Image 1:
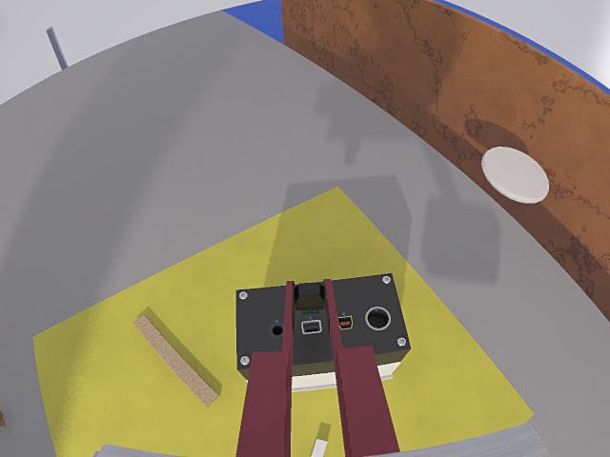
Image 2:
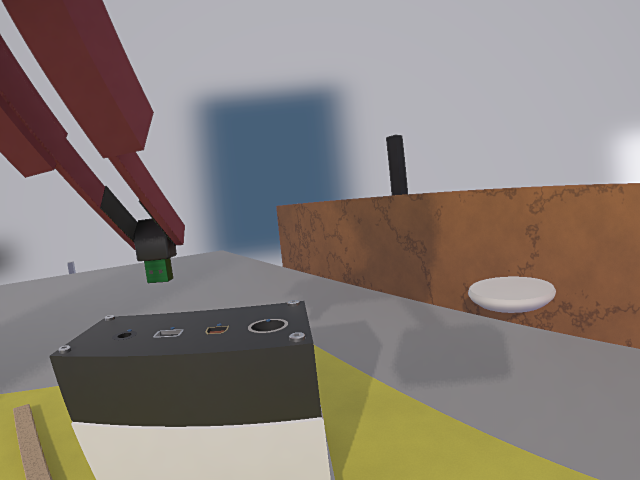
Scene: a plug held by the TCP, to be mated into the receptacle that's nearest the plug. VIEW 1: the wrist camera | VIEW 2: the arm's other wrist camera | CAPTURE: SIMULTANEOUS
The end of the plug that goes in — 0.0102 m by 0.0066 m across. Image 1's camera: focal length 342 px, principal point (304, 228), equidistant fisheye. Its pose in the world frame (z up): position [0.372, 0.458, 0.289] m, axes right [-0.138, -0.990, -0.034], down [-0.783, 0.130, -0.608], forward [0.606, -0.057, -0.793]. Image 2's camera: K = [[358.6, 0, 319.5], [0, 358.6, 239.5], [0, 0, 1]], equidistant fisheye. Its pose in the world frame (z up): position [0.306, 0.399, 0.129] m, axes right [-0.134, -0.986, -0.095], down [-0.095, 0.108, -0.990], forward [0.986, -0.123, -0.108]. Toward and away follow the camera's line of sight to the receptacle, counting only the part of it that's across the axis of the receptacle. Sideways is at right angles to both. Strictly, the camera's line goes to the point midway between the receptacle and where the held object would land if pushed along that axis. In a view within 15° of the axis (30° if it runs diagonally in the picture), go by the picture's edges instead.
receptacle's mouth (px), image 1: (311, 326)
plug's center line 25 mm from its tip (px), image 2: (152, 222)
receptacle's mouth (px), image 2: (168, 333)
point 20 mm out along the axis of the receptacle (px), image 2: (159, 288)
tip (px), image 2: (160, 281)
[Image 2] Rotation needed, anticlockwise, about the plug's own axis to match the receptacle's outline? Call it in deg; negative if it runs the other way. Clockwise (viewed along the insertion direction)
4
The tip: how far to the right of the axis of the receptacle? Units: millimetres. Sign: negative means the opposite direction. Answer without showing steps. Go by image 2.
0.8
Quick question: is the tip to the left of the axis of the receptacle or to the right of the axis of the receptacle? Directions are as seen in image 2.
right
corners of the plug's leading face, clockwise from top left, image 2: (147, 283), (153, 280), (173, 278), (168, 281)
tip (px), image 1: (310, 309)
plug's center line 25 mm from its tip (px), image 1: (309, 290)
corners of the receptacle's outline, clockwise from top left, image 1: (302, 322), (319, 321), (320, 331), (303, 332)
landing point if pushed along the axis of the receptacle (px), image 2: (169, 331)
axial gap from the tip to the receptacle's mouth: 22.9 mm
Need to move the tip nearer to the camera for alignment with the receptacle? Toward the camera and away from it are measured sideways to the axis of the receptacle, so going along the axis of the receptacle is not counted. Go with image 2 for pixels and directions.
yes
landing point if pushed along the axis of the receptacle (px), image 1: (310, 323)
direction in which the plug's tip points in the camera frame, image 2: [0.10, 0.99, 0.10]
